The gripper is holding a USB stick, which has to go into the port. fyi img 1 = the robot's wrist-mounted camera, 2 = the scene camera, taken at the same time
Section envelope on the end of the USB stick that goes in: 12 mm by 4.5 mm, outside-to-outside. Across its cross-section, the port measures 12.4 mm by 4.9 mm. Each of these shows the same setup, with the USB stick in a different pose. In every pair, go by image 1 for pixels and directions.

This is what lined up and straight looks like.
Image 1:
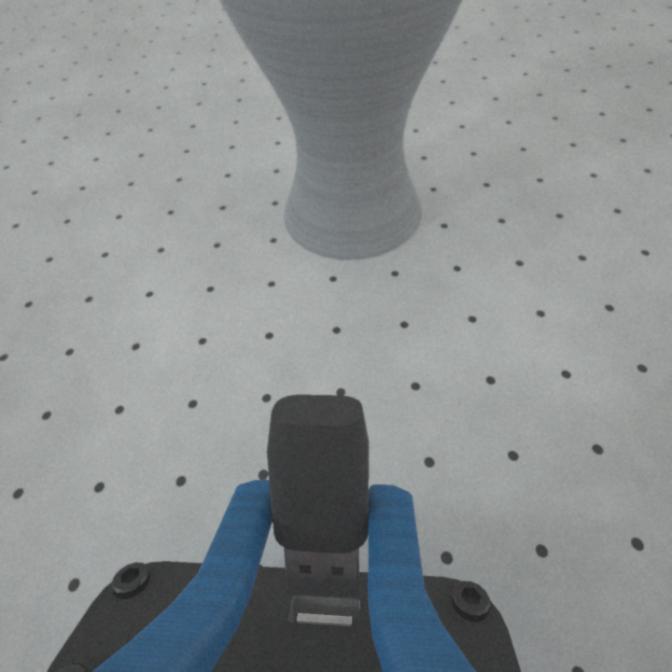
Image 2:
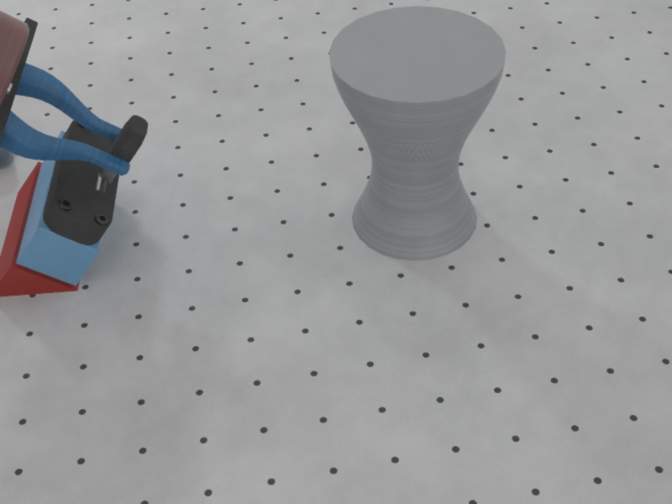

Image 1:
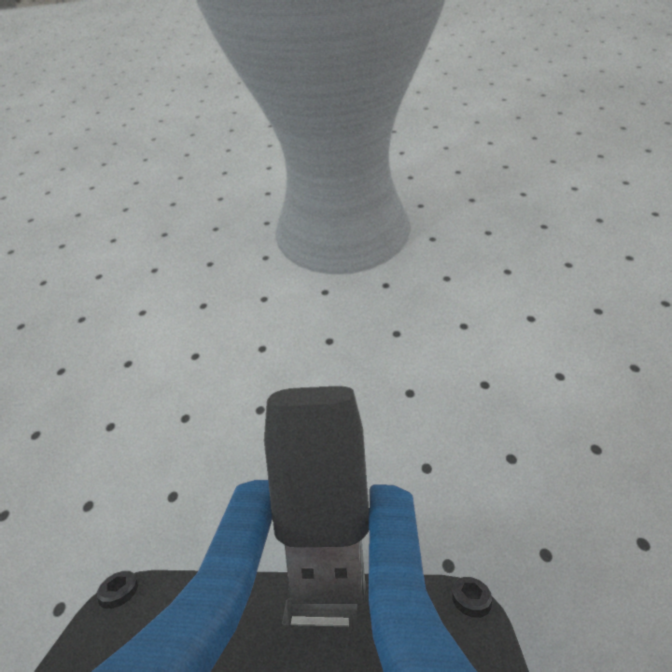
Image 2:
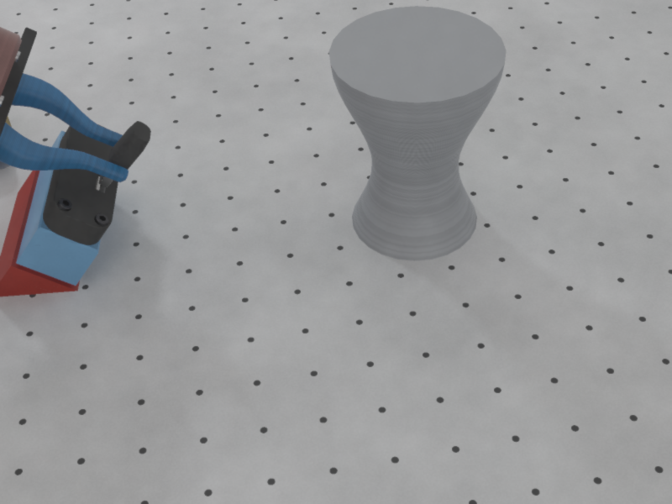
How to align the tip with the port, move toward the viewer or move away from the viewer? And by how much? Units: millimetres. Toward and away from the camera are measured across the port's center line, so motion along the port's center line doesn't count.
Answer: away, 0.8 mm
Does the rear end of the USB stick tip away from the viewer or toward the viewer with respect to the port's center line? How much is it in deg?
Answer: away, 6°
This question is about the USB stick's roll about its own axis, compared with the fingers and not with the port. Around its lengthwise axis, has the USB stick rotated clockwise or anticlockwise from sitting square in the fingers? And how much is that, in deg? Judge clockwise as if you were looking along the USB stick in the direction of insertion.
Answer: 0°

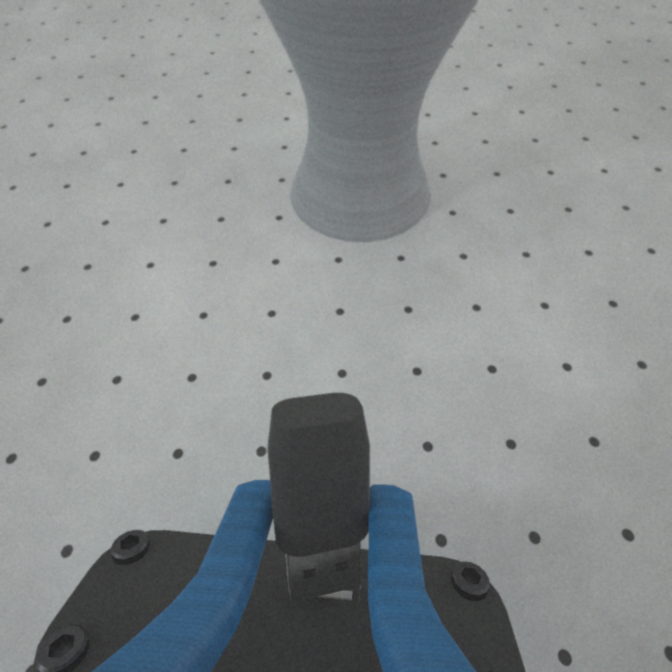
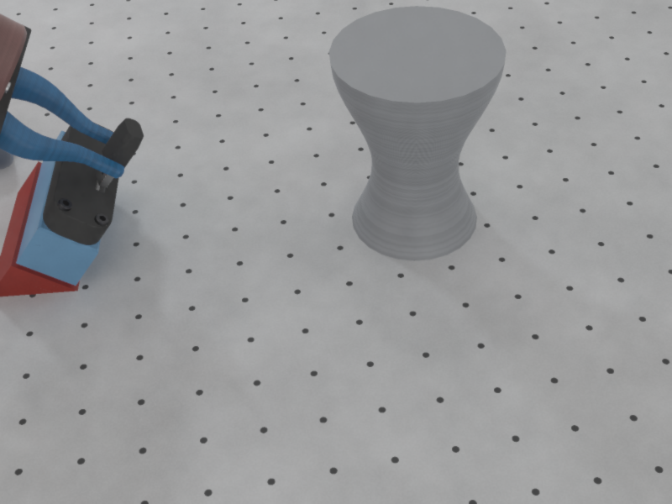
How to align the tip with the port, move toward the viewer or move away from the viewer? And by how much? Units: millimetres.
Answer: away, 1.6 mm
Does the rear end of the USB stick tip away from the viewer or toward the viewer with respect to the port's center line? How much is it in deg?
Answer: away, 2°
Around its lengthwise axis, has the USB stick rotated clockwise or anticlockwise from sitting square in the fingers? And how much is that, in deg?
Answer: anticlockwise, 18°

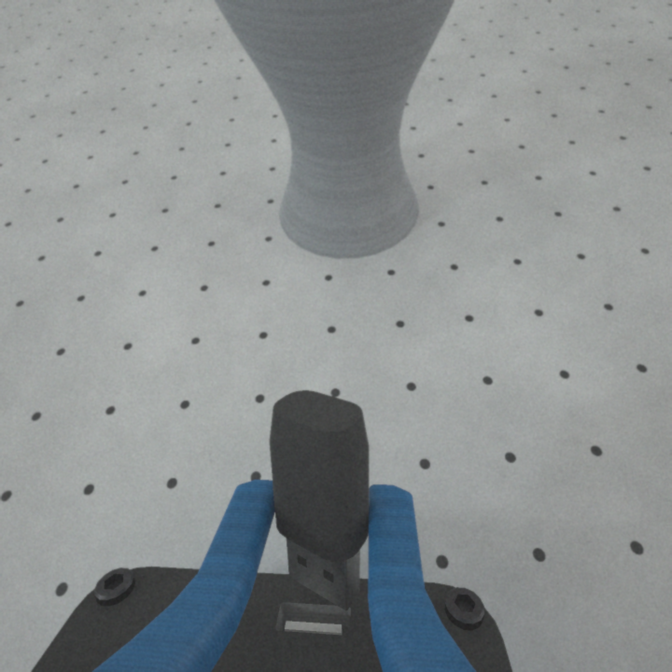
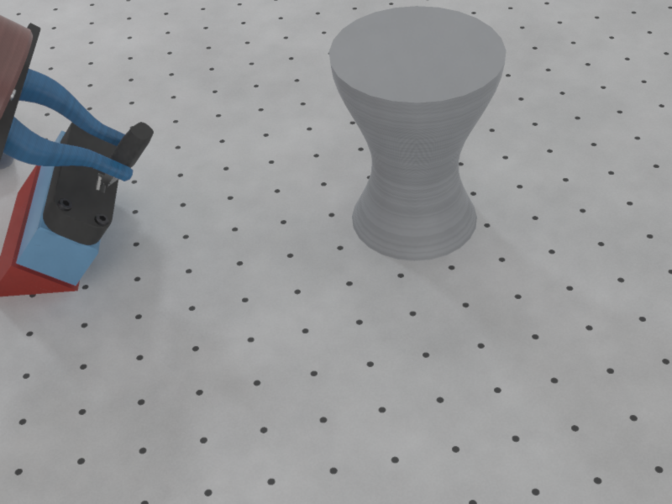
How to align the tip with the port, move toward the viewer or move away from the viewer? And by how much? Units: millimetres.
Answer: toward, 1.9 mm
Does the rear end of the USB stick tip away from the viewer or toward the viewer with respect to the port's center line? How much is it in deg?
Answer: 0°
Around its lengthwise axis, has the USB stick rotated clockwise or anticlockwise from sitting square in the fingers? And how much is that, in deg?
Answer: clockwise, 28°

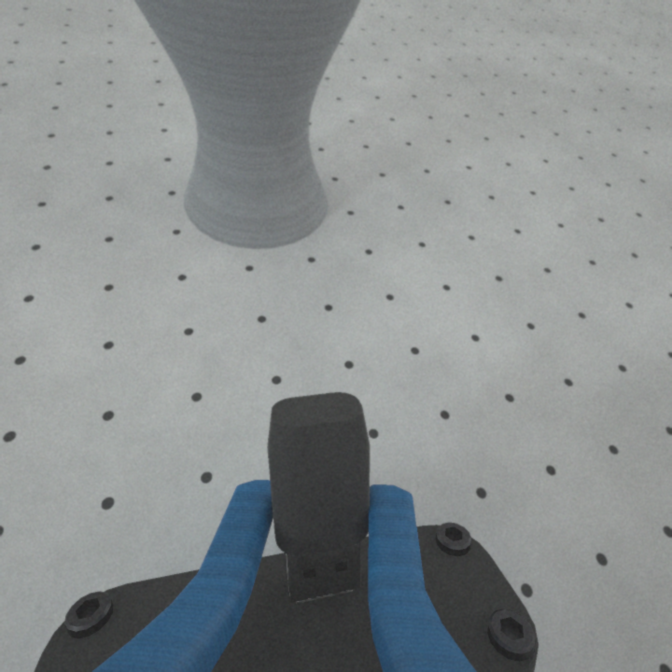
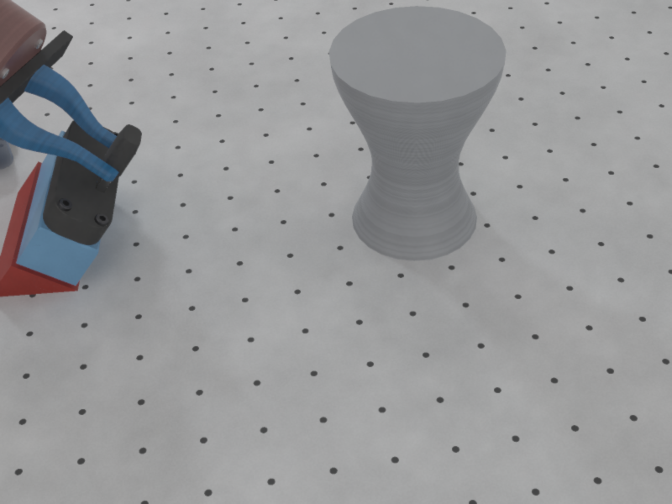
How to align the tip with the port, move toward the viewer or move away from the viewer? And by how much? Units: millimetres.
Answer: away, 0.1 mm
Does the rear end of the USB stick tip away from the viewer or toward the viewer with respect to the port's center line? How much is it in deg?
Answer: 0°
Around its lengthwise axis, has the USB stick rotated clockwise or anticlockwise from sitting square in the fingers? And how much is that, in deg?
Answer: anticlockwise, 17°

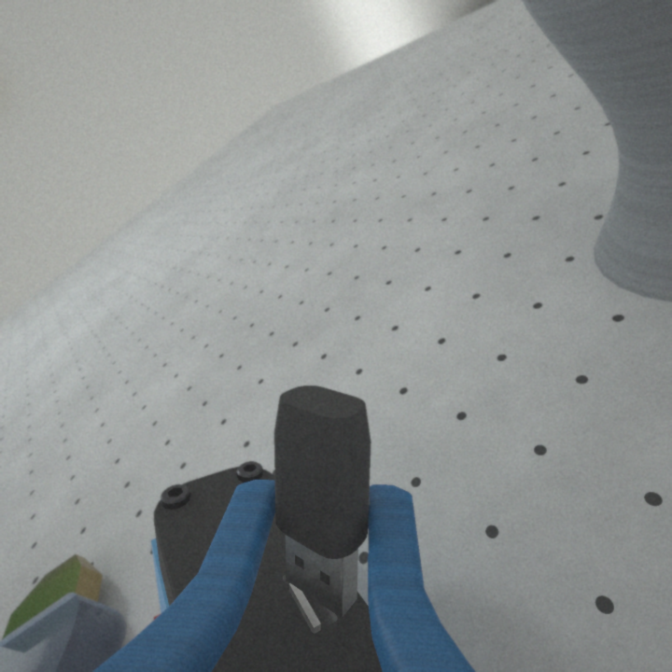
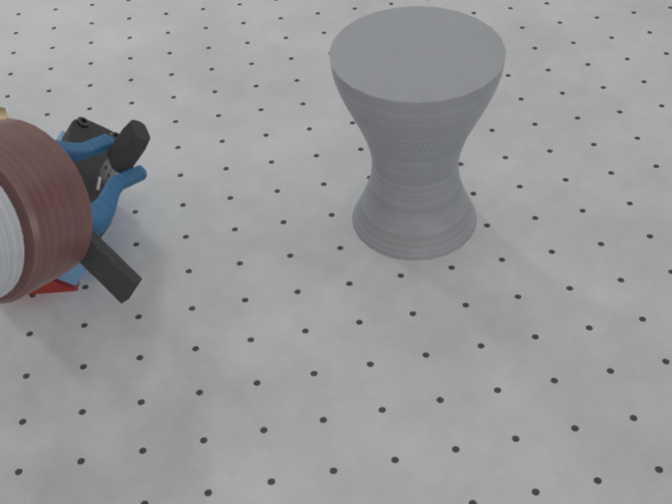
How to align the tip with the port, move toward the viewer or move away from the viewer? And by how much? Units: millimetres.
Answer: away, 3.1 mm
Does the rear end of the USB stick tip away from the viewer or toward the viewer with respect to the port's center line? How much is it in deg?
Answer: away, 4°
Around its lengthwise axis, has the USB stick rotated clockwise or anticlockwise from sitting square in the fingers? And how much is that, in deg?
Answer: clockwise, 32°
